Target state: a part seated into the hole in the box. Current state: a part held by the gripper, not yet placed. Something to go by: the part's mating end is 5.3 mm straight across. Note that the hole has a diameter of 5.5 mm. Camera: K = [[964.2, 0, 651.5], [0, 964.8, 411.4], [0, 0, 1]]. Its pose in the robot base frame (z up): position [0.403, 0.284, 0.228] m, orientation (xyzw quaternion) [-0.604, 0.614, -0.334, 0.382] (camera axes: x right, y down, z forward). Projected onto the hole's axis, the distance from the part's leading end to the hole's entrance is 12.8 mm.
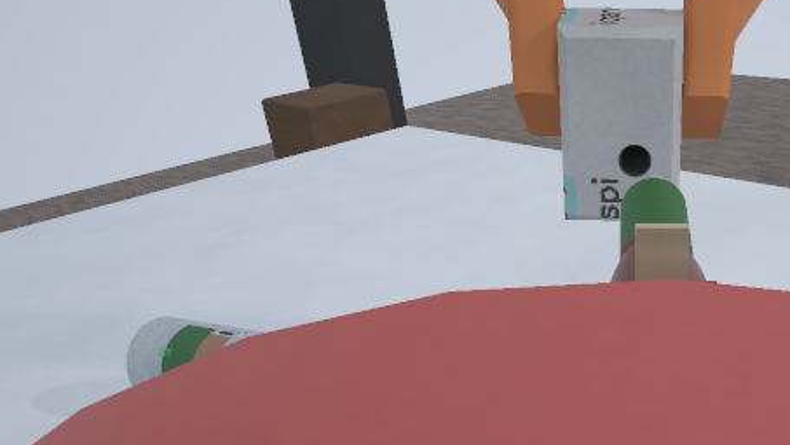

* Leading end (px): (652, 188)
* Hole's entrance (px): (634, 160)
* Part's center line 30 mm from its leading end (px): (656, 260)
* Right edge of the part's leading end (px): (667, 189)
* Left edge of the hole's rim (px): (619, 159)
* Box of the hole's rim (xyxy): [619, 146, 649, 175]
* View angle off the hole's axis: 19°
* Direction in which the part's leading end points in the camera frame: [-0.02, -0.54, 0.84]
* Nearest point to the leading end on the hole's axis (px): (632, 186)
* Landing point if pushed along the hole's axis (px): (653, 162)
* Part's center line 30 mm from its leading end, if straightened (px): (648, 264)
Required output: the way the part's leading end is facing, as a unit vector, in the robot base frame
[1.00, 0.04, 0.06]
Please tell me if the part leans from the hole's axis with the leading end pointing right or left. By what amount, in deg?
Left, 2°
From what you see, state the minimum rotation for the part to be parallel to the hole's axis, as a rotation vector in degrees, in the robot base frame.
[0, -1, -2]
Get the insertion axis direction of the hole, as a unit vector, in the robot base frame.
[1.00, 0.00, 0.08]
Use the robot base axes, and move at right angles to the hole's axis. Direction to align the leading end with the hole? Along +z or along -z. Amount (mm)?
+z, 0.5 mm
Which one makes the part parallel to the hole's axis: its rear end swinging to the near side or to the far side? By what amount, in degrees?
Far side, 1°
